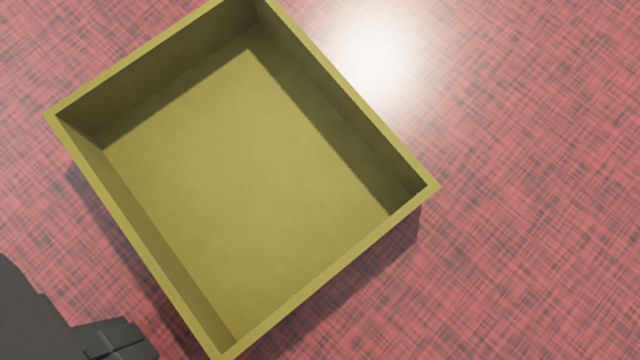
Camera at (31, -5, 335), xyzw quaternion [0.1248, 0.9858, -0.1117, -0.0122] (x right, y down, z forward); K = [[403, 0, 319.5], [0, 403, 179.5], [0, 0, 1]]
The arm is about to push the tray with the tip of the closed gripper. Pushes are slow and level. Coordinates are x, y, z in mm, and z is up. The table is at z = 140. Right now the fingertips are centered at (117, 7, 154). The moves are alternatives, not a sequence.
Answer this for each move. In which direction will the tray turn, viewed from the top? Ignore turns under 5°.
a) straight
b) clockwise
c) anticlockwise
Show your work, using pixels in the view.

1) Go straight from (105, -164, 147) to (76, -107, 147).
Center of mass: (246, 163)
Path: (112, 10) to (185, 93)
The line of the push goes through the center of mass.
That leaves almost no lever to turn it.
Answer: a

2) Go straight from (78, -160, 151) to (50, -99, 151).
Center of mass: (246, 163)
Path: (160, 0) to (236, 93)
Looking along the push, its line passes 17 mm left of the center of mass.
Pushing on the left turns it clockwise.
Answer: b

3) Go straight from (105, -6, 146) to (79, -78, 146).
Center of mass: (246, 163)
Path: (161, 311) to (190, 150)
Looking along the push, its line passes 29 mm left of the center of mass.
Pushing on the left turns it clockwise.
Answer: b

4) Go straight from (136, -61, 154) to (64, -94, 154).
Center of mass: (246, 163)
Path: (68, 208) to (209, 107)
Looking along the push, its line passes 33 mm left of the center of mass.
Pushing on the left turns it clockwise.
Answer: b

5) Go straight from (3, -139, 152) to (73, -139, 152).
Center of mass: (246, 163)
Path: (309, 2) to (176, 32)
Looking along the push, its line passes 76 mm right of the center of mass.
Pushing on the right turns it counterclockwise.
Answer: c

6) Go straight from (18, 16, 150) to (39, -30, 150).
Center of mass: (246, 163)
Path: (361, 312) to (291, 222)
Looking along the push, its line passes 1 mm left of the center of mass.
That leaves almost no lever to turn it.
Answer: a
